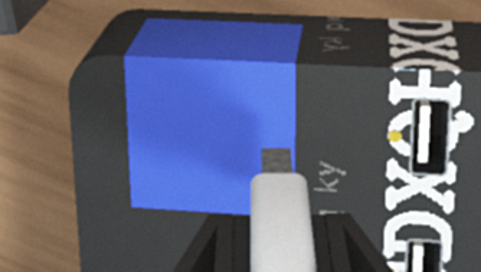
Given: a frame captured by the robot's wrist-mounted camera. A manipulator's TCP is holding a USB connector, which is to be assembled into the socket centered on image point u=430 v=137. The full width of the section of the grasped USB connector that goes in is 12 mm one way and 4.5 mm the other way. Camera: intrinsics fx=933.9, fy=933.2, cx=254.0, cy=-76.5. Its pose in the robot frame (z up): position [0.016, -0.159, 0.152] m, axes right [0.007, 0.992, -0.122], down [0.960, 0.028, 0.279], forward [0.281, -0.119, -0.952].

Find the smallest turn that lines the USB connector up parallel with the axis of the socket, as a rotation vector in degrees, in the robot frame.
[7, 1, 0]

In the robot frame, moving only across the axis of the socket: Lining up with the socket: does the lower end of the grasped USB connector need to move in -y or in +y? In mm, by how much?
+y, 23.4 mm

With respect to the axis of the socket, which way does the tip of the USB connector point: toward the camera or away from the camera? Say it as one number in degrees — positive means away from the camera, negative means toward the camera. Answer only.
+1.1

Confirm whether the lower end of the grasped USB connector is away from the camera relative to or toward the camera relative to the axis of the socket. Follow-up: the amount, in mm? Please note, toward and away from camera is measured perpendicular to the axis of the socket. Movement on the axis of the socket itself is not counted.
away, 6.3 mm

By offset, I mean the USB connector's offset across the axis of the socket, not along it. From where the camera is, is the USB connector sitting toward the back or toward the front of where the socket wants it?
back

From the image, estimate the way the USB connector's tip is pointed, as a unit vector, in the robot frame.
[0.02, -0.13, -0.99]

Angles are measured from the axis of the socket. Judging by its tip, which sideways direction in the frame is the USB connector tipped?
Left

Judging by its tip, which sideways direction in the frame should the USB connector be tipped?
Right

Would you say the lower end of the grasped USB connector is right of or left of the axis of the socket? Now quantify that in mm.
left, 23.3 mm

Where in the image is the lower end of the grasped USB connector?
x=276, y=181

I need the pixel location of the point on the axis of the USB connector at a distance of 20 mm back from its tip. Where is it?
x=280, y=261

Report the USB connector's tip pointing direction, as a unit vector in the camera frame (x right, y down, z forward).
[0.00, -0.26, 0.96]

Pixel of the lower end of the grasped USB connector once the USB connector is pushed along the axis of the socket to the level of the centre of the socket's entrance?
x=279, y=162

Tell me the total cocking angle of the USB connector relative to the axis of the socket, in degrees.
7.4°
